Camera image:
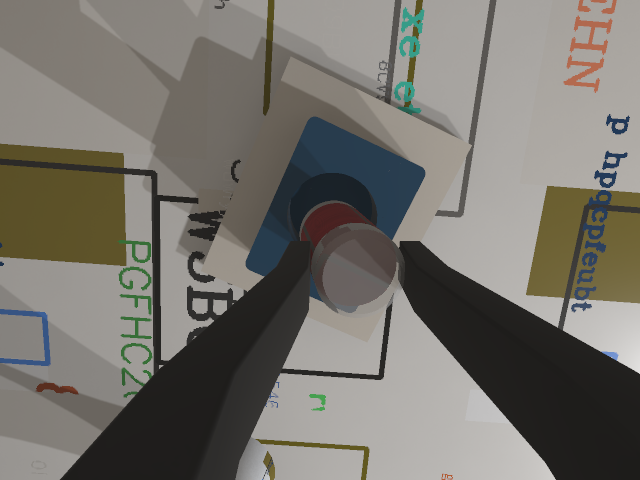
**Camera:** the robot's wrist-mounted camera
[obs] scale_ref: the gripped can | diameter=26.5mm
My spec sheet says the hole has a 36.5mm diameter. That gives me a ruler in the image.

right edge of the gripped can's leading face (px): (359, 231)
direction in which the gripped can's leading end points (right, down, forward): [-0.12, -0.23, 0.96]
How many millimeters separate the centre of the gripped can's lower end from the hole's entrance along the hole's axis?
Unclear when looking along the axis: roughly 0 to 9 mm. A look from the side would help.
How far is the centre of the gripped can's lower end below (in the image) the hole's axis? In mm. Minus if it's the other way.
5
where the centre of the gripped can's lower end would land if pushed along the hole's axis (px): (332, 231)
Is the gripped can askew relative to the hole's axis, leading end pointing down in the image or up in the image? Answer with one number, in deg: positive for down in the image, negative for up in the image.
0
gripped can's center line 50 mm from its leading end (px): (357, 269)
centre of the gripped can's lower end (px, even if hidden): (332, 232)
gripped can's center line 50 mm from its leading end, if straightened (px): (336, 270)
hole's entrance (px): (332, 218)
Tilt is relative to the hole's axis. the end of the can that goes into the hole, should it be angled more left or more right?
right
